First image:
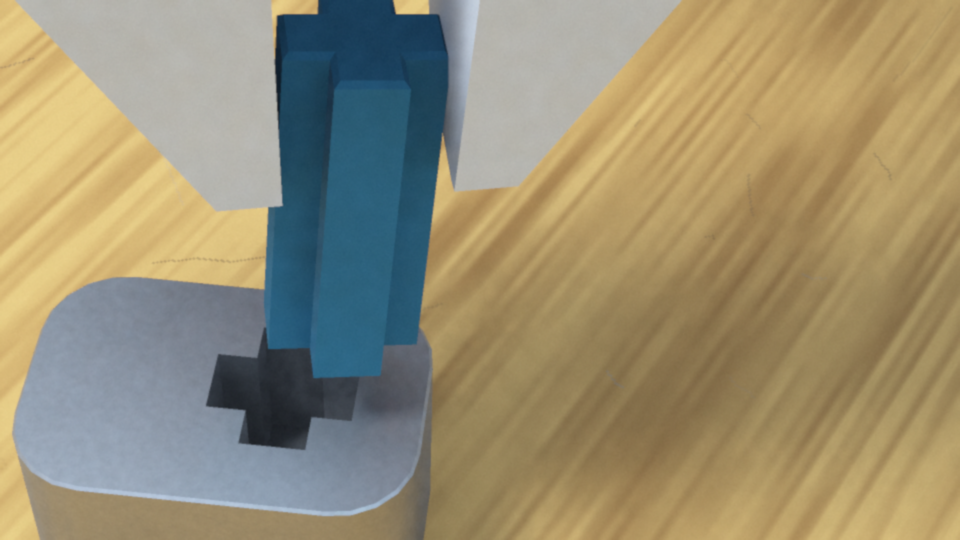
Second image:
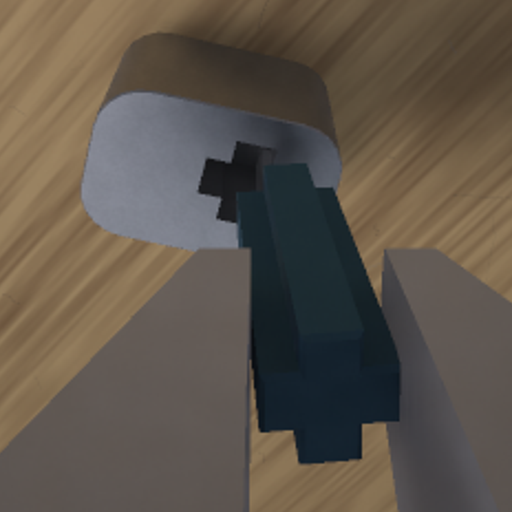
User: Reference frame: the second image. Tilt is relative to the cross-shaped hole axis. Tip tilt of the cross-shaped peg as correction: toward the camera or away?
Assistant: As correction, the tip should be tilted 6.2° toward the camera.

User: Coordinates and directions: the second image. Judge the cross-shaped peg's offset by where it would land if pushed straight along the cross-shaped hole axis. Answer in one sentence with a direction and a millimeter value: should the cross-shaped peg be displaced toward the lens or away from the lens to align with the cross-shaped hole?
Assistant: It should be displaced 1.2 mm away from the lens.

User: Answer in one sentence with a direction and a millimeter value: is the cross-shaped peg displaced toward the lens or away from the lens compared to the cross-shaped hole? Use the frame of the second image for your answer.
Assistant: It is displaced 1.2 mm toward the lens.

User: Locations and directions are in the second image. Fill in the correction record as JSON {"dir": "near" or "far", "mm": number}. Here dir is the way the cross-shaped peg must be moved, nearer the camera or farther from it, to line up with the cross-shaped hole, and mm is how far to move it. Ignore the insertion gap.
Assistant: {"dir": "far", "mm": 1.2}

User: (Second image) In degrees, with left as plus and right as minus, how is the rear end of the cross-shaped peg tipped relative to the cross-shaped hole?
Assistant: -5.5°

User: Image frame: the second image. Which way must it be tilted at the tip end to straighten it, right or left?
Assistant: right

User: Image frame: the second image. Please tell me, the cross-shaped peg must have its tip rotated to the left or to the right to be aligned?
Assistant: To the right.

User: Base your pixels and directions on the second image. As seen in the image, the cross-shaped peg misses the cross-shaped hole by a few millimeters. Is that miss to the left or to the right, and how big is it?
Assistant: To the right, 6.5 mm

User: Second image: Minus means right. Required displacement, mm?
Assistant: 6.5 mm

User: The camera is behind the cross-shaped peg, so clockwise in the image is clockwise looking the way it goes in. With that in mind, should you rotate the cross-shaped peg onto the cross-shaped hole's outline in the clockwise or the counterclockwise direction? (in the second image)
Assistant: Rotate it in the clockwise direction.

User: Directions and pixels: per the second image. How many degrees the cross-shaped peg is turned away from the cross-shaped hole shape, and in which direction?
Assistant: 13.9° counterclockwise

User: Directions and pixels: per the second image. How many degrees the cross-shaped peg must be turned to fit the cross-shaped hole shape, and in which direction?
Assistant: 13.9° clockwise
